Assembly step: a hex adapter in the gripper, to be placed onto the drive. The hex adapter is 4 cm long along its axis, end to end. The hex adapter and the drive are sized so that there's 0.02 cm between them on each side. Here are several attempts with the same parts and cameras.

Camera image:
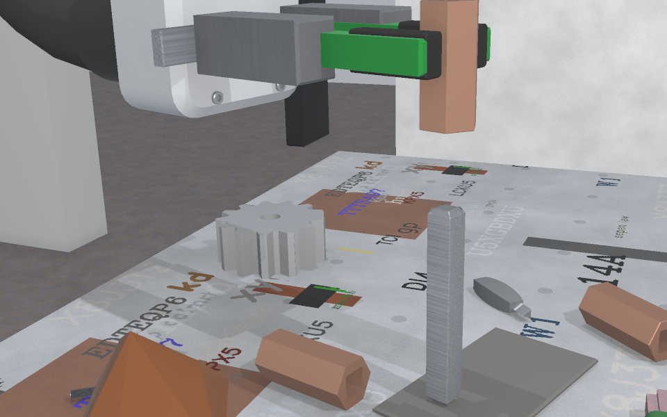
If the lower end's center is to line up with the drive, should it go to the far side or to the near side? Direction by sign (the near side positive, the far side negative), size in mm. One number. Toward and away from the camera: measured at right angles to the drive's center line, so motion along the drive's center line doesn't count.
0.0
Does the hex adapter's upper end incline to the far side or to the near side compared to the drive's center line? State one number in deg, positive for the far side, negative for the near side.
0
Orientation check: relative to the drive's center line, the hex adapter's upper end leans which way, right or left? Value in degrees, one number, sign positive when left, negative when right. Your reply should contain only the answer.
0
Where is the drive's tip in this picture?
(446, 207)
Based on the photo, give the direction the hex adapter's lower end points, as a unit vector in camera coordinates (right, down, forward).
[0.03, 0.95, 0.30]

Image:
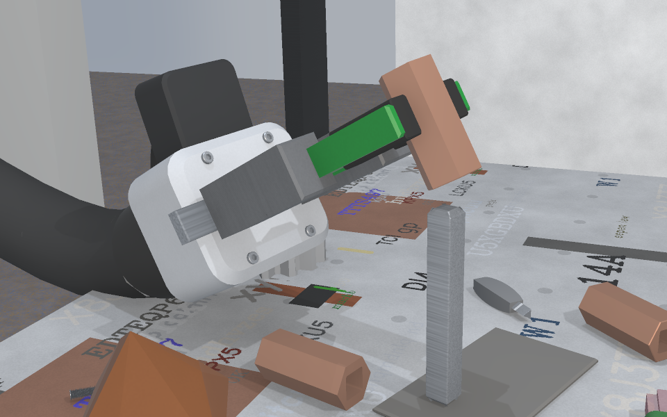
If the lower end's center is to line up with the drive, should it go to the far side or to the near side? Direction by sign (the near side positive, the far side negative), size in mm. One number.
-1.1
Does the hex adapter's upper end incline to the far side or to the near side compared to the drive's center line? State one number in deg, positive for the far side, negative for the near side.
14
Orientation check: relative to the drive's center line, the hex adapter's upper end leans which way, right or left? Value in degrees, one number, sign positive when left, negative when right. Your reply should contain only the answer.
25
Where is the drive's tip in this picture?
(446, 207)
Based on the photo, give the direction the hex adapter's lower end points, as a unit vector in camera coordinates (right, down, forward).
[0.41, 0.91, 0.00]

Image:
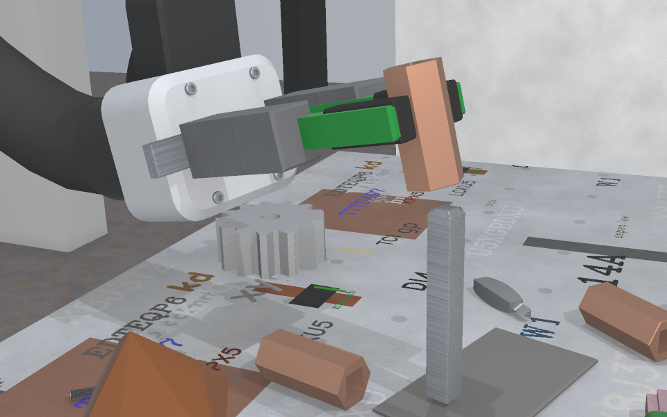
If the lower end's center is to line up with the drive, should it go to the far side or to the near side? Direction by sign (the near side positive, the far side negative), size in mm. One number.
-0.7
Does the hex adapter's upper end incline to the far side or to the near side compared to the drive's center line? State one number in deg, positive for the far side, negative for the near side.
4
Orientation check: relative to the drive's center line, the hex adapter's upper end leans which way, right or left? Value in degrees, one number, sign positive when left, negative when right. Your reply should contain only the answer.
12
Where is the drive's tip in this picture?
(446, 207)
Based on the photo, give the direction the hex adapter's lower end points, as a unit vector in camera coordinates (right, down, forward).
[0.21, 0.96, 0.20]

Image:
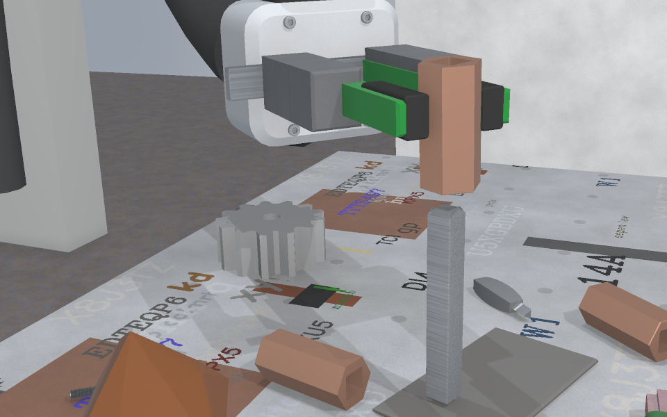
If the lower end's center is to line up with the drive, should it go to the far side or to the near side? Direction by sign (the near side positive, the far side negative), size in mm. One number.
-6.1
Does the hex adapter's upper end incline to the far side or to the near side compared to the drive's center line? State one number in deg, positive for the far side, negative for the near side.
-3
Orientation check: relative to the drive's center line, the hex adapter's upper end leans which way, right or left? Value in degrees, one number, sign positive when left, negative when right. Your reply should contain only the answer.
1
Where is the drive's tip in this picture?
(446, 207)
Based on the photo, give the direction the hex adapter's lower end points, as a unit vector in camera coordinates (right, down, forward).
[0.05, 0.93, 0.35]

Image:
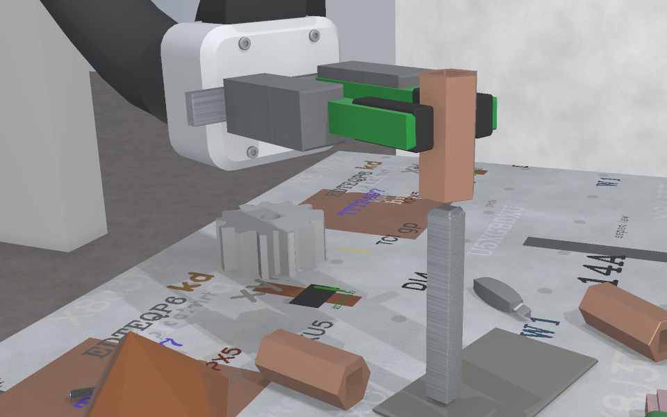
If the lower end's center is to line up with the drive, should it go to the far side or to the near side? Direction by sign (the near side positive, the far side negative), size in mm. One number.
0.0
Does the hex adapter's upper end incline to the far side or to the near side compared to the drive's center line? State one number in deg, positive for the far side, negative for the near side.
0
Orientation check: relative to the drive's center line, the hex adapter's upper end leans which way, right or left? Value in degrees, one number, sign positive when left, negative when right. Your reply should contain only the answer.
0
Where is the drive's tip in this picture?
(446, 207)
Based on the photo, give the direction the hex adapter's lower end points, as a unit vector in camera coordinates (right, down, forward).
[0.02, 0.95, 0.30]

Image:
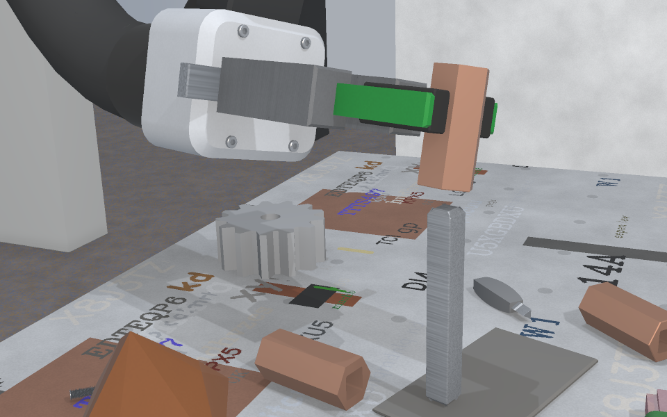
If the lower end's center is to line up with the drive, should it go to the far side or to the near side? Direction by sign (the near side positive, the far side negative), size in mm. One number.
2.6
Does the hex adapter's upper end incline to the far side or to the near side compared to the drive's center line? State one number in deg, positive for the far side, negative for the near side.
11
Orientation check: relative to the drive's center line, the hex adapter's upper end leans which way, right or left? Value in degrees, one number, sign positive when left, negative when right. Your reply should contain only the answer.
-7
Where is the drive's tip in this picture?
(446, 207)
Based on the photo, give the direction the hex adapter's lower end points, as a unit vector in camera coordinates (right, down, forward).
[-0.12, 0.98, 0.13]
